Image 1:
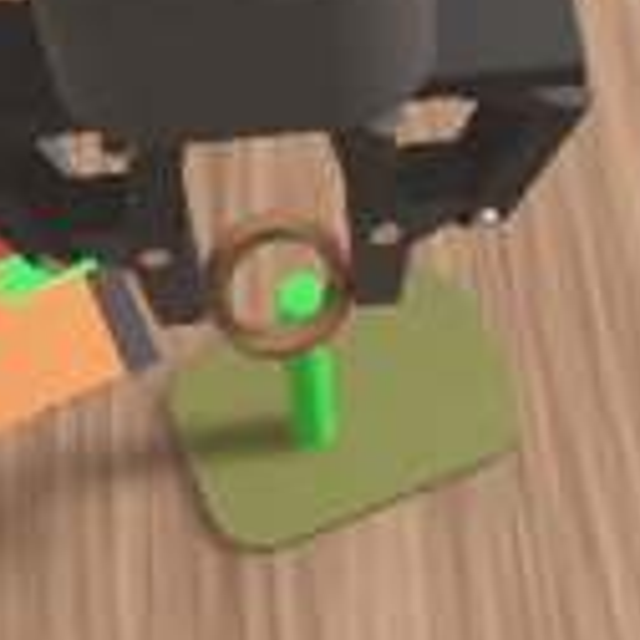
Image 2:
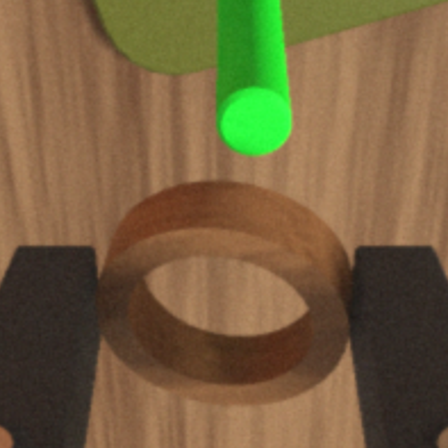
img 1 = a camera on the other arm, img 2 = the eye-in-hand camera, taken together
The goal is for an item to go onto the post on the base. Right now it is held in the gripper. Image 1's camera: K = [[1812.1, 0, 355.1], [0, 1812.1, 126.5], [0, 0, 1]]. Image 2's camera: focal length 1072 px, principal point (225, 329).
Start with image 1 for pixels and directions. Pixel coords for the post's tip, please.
(297, 294)

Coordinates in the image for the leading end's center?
(281, 290)

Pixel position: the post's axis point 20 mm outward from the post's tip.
(291, 240)

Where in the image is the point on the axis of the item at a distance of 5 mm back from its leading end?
(275, 281)

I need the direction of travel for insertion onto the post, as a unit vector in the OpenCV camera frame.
[0.02, 0.53, 0.85]

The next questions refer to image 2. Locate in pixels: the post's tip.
(253, 125)

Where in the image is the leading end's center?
(229, 274)

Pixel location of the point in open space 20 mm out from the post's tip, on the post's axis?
(258, 227)

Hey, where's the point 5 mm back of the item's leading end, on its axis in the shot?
(222, 311)

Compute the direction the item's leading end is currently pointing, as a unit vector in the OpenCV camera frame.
[0.14, -0.73, 0.67]

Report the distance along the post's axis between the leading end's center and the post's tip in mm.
16.9 mm

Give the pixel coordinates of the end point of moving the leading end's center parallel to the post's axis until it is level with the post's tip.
(229, 186)

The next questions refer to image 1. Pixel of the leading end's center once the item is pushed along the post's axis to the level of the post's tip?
(286, 334)

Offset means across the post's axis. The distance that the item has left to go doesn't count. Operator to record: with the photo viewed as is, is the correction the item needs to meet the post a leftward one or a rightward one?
Rightward

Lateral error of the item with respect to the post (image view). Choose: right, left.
Left

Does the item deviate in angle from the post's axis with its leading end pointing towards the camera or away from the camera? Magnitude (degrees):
Away, 8°

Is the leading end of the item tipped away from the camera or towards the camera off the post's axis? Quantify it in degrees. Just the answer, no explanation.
Away, 8°

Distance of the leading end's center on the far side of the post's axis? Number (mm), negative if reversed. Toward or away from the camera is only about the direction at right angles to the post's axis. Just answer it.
-7.5

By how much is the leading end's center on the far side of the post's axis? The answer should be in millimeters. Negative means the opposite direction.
-7.5

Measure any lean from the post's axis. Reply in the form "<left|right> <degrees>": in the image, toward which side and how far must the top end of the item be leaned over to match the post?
right 8

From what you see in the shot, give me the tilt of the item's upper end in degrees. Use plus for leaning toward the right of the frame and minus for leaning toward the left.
-8°

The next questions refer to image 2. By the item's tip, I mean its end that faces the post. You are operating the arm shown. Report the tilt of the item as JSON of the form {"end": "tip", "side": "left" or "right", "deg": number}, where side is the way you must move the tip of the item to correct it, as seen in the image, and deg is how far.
{"end": "tip", "side": "left", "deg": 8}

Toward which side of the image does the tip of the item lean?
Right
